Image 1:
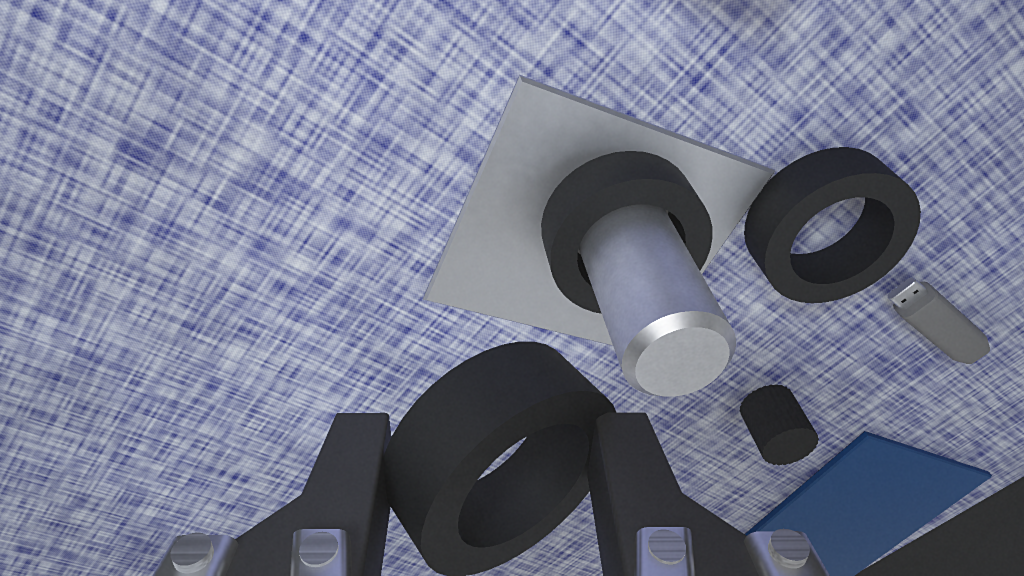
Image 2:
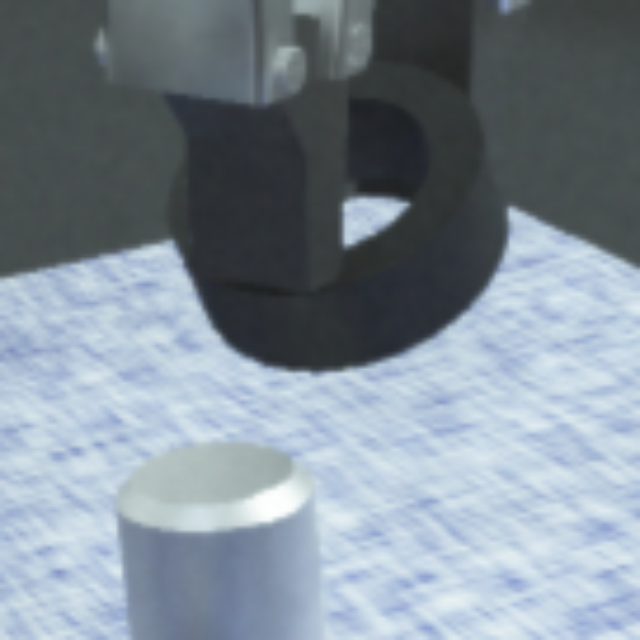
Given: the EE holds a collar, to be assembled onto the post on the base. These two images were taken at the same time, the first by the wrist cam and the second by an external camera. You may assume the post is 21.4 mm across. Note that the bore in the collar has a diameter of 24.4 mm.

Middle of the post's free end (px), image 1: [682, 363]
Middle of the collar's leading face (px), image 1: [481, 432]
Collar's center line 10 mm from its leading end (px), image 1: [516, 474]
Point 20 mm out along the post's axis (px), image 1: [722, 451]
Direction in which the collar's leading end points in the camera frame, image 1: [-0.56, -0.52, 0.64]
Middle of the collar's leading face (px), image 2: [353, 254]
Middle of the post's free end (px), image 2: [212, 472]
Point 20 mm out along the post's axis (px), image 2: [196, 294]
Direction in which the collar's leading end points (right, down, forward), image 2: [0.29, 0.60, 0.74]
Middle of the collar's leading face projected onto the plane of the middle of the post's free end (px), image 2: [360, 349]
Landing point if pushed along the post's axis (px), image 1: [475, 381]
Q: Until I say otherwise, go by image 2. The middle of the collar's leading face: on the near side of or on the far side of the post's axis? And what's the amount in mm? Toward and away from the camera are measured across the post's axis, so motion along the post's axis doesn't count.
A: 33.5 mm to the far side
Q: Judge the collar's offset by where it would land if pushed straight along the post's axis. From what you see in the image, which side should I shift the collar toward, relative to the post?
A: The left
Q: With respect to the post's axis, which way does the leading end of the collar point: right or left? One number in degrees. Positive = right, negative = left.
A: 12.9
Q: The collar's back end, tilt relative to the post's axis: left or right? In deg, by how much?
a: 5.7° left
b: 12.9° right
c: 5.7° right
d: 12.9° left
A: d
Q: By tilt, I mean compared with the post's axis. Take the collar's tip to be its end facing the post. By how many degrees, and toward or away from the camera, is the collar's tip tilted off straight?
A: 24.6 degrees, away from the camera.
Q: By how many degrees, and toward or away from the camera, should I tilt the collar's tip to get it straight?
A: 24.6 degrees, toward the camera.
